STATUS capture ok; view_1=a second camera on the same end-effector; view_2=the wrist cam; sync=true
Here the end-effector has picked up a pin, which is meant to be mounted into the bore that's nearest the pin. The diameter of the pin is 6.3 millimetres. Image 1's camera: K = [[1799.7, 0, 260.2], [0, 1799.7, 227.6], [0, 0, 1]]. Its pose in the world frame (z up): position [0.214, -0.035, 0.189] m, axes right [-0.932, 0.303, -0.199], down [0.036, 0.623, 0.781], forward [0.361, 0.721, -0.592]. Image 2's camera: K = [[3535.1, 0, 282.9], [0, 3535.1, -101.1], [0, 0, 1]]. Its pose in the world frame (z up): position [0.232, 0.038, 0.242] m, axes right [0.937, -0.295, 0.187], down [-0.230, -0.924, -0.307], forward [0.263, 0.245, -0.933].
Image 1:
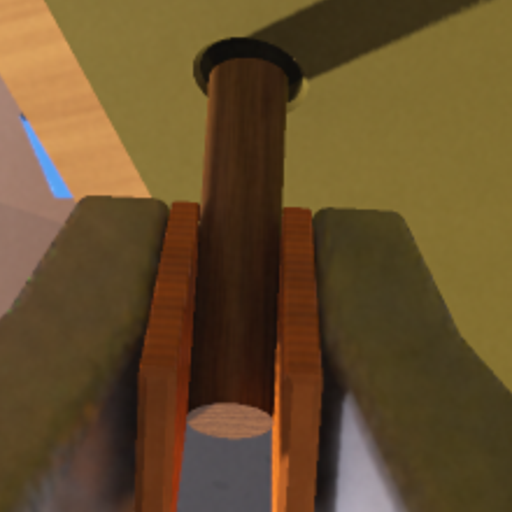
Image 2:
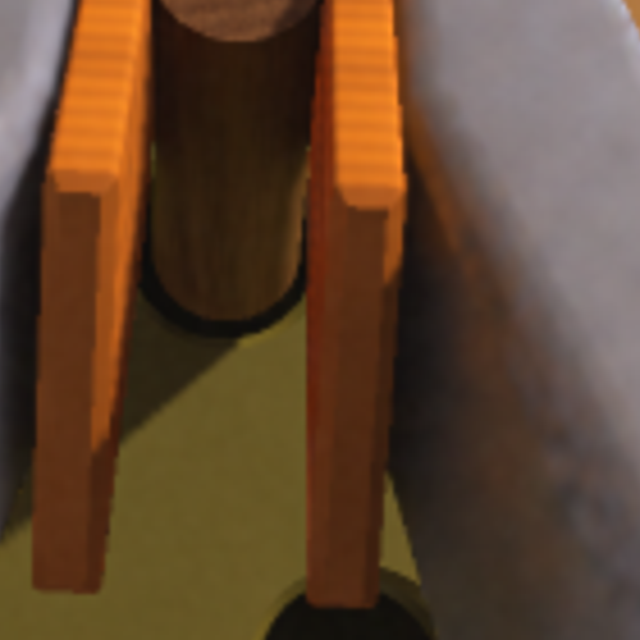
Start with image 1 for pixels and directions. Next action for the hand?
Tilt the pin's tail end 10° to the left and 6° nearer to the camera, pivoting on its tip. Then guide it straight in.
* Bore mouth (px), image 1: (250, 78)
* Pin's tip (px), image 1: (248, 80)
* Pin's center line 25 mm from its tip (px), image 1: (233, 362)
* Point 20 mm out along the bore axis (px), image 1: (195, 275)
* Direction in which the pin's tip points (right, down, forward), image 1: [0.04, -0.87, 0.49]
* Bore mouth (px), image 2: (224, 240)
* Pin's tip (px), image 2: (226, 251)
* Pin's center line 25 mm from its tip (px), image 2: (237, 14)
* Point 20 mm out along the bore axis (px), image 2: (313, 127)
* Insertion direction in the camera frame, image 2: [-0.19, 0.31, 0.93]
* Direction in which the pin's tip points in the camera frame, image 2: [-0.03, 0.44, 0.90]
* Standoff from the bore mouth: 1 mm
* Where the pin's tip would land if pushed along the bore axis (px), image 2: (223, 255)
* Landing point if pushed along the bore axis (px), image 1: (250, 73)
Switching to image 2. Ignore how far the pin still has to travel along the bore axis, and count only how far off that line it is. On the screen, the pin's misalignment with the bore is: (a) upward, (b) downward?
(b) downward
